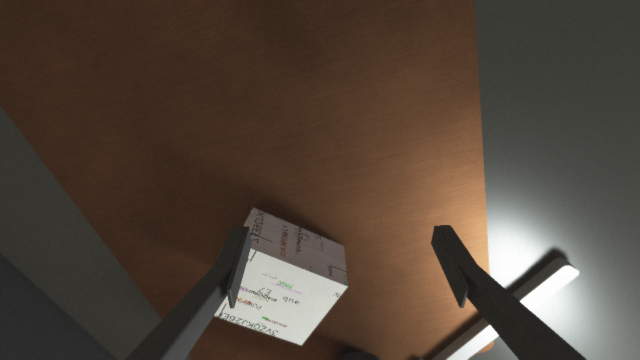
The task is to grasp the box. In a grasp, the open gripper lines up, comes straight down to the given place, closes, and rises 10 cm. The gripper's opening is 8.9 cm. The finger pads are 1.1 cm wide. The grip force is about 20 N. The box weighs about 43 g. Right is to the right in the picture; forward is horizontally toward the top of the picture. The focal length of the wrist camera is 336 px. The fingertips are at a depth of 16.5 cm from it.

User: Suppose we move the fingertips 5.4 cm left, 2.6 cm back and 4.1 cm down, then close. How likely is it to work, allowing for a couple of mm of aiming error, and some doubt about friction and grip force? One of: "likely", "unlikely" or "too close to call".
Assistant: unlikely

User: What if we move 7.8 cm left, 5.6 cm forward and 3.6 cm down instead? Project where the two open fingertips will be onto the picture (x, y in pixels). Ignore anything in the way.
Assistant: (98, 102) and (275, 102)

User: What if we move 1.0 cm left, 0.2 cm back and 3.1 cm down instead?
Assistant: (244, 205) and (399, 204)

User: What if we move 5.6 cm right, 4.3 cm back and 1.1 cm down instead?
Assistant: (357, 282) and (510, 281)

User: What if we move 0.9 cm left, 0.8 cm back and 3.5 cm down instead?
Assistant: (248, 209) and (398, 208)
